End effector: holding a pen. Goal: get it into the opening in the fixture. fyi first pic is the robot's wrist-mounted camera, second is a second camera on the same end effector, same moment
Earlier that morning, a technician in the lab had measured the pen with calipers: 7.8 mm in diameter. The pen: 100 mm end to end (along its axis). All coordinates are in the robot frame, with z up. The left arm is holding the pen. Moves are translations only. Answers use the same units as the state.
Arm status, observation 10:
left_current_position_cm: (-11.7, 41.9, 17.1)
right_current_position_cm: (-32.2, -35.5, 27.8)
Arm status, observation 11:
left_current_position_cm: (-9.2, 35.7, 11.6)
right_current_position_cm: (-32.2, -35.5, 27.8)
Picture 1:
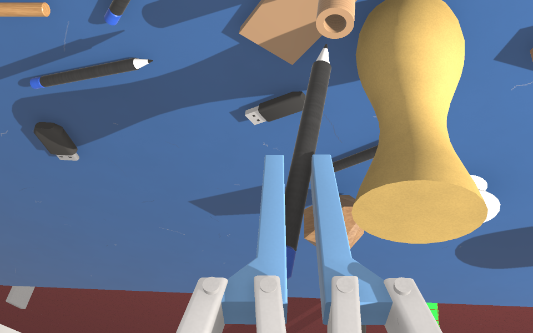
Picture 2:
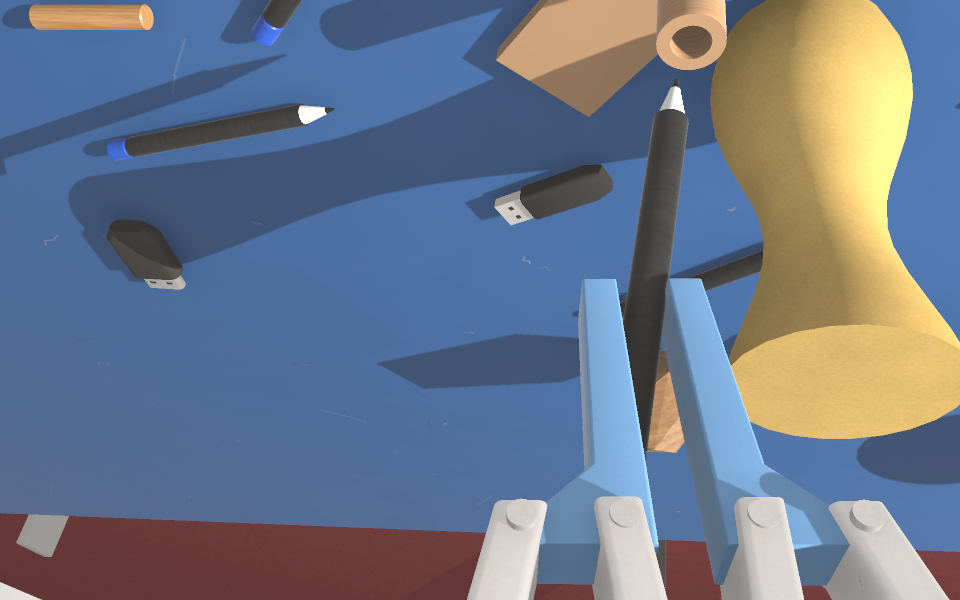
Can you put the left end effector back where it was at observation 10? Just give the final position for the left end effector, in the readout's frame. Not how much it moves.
(-11.7, 41.9, 17.1)
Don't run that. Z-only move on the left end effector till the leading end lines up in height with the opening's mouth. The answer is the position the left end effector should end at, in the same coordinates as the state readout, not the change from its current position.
(-9.2, 35.7, 10.7)
